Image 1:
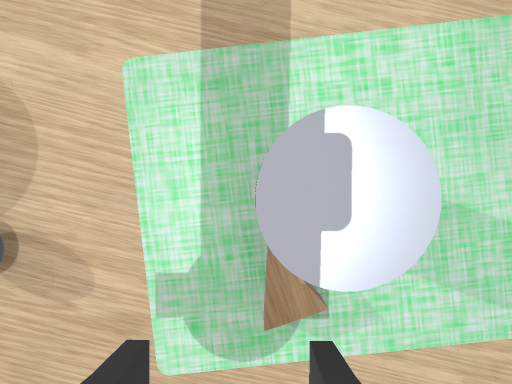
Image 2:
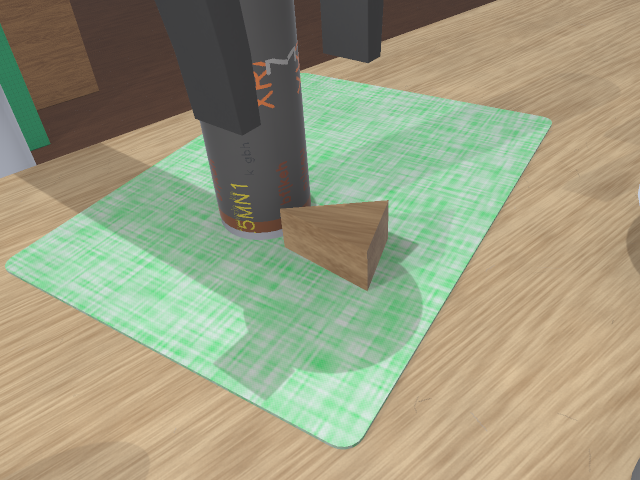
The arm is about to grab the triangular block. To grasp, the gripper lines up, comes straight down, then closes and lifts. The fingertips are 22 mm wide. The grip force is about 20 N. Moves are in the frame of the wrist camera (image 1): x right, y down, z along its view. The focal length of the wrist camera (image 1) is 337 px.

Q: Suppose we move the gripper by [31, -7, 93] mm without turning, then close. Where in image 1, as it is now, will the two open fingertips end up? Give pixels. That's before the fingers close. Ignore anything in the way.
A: [241, 283] and [333, 284]

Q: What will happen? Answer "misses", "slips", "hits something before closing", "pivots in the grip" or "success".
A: success
